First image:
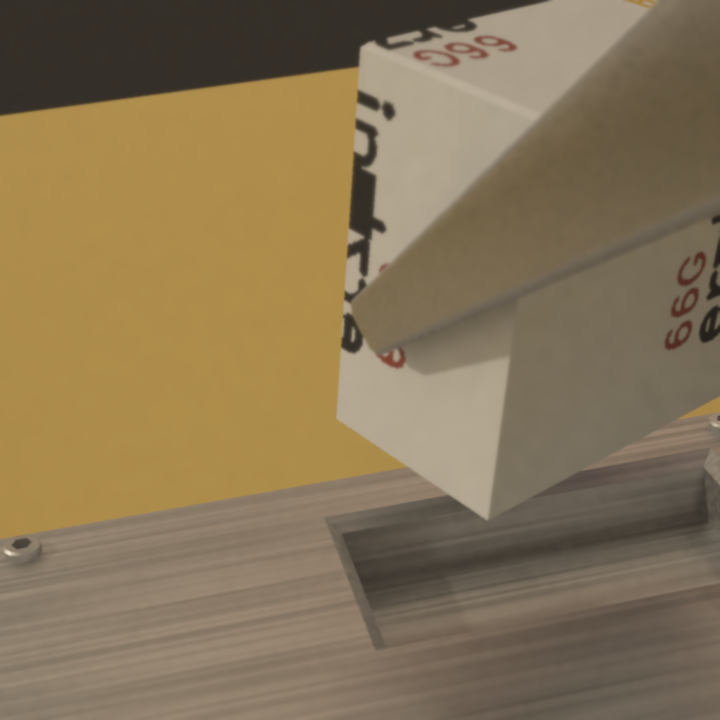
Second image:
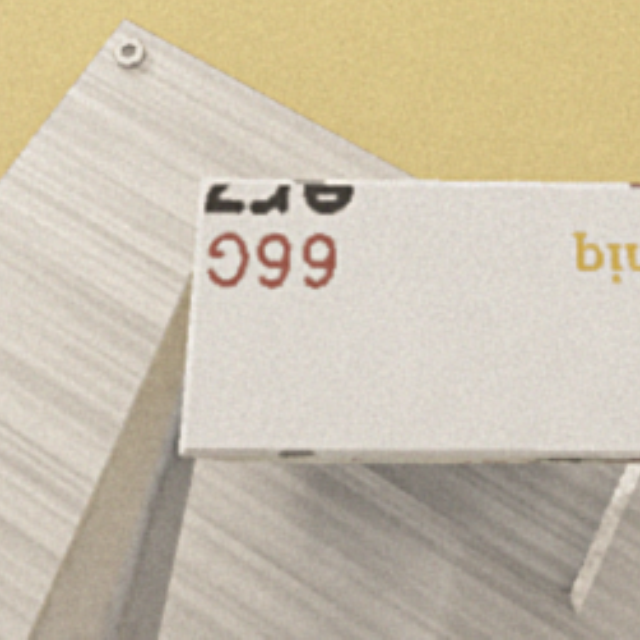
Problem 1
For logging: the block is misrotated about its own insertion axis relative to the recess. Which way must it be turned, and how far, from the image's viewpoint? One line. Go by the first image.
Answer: clockwise 29 degrees

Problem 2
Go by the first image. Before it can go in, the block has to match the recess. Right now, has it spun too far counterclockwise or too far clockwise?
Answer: counterclockwise

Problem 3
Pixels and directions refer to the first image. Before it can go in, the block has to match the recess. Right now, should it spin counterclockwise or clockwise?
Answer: clockwise

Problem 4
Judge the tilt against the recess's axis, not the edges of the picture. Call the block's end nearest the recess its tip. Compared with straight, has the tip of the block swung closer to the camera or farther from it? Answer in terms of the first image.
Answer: farther

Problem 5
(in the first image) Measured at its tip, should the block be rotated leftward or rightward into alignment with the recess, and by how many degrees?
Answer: Rightward, 8°

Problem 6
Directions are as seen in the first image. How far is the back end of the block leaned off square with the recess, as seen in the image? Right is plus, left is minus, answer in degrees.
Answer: 8°

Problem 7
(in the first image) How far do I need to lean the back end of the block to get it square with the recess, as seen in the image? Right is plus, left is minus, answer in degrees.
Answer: -8°
